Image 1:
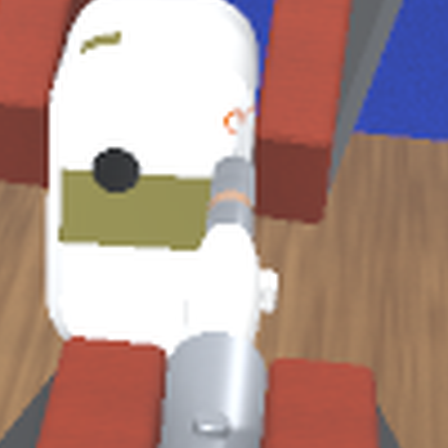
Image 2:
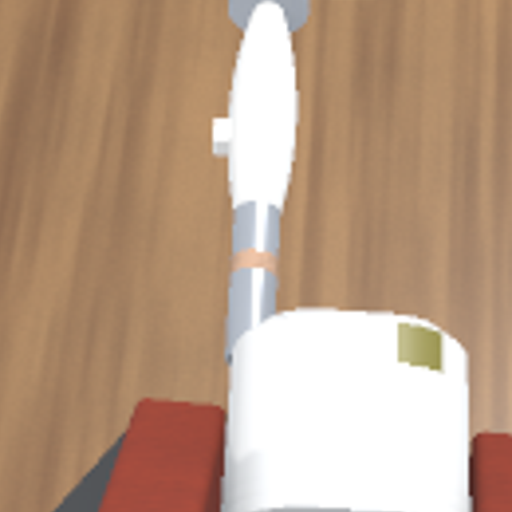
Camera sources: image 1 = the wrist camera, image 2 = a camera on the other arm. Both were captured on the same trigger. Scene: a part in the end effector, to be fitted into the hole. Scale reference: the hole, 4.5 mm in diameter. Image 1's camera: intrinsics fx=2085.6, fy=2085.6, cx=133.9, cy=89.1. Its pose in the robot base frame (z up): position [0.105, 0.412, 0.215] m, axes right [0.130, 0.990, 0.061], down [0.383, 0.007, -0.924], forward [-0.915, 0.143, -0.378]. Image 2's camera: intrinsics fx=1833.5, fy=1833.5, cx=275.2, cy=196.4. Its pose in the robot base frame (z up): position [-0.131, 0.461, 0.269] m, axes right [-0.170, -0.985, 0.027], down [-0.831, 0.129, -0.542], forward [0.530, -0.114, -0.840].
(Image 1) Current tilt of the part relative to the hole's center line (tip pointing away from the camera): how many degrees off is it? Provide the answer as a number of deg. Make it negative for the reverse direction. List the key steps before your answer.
If it were straight, the part would be seen about 24° from end-on
It's seen about 24° from end-on
Its back end leans 24 - 24 = 0°
Final answer: 0

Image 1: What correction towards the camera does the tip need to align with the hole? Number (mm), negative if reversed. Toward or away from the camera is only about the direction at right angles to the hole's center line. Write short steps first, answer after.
Image 1: tip at (234, 174), hole at (116, 170)
Image 2: tip at (248, 361), hole at (380, 373)
Let g be the gap along the axis, d the offset away from image 1's camera, and s the offset to the right in image 1
s ≈ 10.6 mm
In image 1 it looks -1.9 mm out along the axis: 0.42 g + 0.91 d - 0.06 s = -1.9
In image 2 it looks 0.8 mm out along the axis: 0.89 g - 0.46 d = 0.8
Solving: g = 0.1 mm, d = -1.5 mm
Final answer: -1.5

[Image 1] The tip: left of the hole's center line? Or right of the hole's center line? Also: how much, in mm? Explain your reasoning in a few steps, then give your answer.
Tip at (234, 174), hole at (116, 170)
Gap along the axis ≈ 0.2 mm
Pushed straight in, it lands at (234, 173)
Its miss has a component of 117.6 px right
Scale that way ≈ 11.07 px/mm
Offset = 117.6 / 11.07 = 10.6 mm
Final answer: 10.6 mm right
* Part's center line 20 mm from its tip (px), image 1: (225, 275)
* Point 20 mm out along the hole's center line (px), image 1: (94, 270)
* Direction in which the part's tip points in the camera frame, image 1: [0.08, -0.37, 0.92]
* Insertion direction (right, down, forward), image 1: [0.08, -0.37, 0.92]
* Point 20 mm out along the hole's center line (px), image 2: (382, 168)
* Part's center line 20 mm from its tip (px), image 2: (260, 156)
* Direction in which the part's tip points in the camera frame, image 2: [-0.04, 0.84, -0.54]
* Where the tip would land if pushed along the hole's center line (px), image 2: (248, 363)
